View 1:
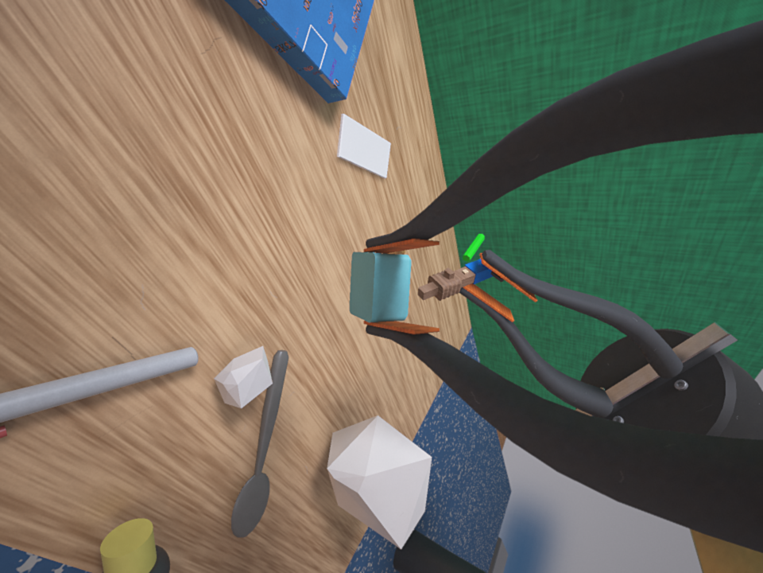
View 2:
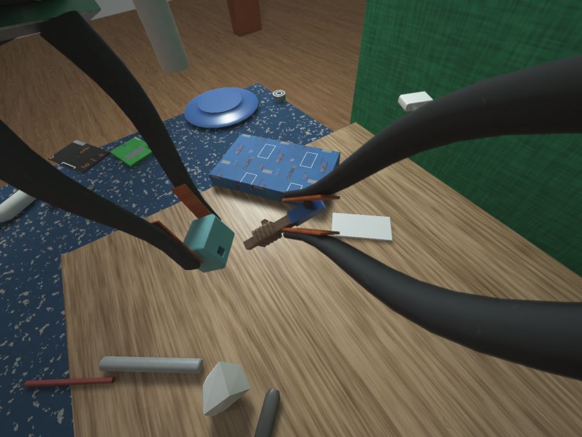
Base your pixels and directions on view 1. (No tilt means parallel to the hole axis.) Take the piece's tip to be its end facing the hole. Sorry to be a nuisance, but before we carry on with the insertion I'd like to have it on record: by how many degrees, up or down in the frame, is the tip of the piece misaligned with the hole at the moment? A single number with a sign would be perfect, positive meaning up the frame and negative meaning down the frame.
-18°
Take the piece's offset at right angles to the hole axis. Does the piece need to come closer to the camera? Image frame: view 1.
Yes.
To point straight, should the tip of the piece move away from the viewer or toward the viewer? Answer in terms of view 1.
toward
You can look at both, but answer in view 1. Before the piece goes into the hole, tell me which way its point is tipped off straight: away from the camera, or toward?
Away
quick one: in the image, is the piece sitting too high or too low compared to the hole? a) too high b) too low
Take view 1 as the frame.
a
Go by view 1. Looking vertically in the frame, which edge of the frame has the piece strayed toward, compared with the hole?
The top edge
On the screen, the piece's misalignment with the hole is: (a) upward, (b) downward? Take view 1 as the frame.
(a) upward
